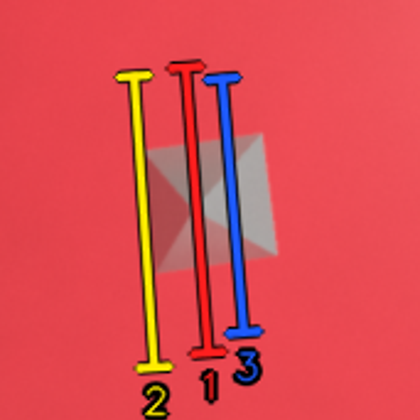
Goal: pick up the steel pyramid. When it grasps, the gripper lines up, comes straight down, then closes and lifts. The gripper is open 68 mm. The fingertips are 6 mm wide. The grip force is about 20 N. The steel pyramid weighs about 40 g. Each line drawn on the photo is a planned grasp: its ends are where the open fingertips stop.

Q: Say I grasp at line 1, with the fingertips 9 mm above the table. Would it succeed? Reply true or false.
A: false
